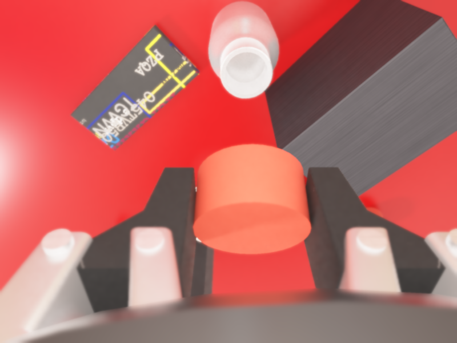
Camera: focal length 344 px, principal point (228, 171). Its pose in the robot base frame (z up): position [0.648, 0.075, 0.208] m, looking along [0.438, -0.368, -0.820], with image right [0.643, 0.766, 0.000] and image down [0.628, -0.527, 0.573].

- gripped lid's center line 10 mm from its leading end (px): (250, 212)
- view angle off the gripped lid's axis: 56°
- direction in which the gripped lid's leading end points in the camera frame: [0.02, -0.82, 0.58]
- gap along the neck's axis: 71.6 mm
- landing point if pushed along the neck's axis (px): (241, 77)
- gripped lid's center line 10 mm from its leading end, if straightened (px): (252, 203)
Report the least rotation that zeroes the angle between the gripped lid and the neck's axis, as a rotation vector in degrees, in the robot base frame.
[-13, -14, 0]
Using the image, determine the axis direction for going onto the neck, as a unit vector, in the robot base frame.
[0.00, 0.00, -1.00]
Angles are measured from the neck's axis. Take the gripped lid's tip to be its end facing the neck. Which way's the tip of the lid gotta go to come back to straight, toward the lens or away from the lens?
Away
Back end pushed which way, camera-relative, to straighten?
Toward the camera.
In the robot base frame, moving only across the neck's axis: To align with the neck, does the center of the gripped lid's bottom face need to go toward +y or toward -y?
+y
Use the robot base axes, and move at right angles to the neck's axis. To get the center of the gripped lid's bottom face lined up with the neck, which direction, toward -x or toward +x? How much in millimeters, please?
0.4 mm +x
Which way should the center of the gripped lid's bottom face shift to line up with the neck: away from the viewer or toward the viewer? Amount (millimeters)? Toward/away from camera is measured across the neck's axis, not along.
1.0 mm toward
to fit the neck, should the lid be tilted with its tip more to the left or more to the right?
left
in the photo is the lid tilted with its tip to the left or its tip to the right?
right
